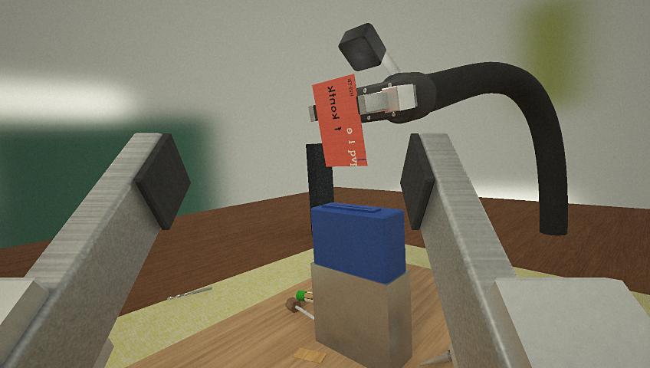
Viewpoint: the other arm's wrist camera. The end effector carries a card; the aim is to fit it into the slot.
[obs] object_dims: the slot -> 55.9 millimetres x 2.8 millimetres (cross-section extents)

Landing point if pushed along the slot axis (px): (347, 207)
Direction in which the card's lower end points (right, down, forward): [0.17, 0.96, 0.21]
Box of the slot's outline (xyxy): [329, 204, 372, 209]

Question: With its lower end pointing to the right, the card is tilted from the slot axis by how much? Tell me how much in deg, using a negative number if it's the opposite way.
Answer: 6.0
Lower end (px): (345, 166)
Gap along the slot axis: 42 mm

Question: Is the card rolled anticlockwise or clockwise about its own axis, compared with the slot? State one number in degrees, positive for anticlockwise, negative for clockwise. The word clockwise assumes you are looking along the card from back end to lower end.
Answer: 0.0
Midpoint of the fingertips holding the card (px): (334, 109)

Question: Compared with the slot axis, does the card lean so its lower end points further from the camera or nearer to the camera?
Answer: Further

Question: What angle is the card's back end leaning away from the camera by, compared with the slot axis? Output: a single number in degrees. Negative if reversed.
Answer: -6.2
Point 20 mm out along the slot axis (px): (349, 187)
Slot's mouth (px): (350, 206)

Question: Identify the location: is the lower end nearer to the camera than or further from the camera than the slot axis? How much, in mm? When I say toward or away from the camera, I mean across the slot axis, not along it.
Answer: Hard to tell from this view: probably between 22 mm nearer and 1 mm further. I'd look again from closer, or from another side.
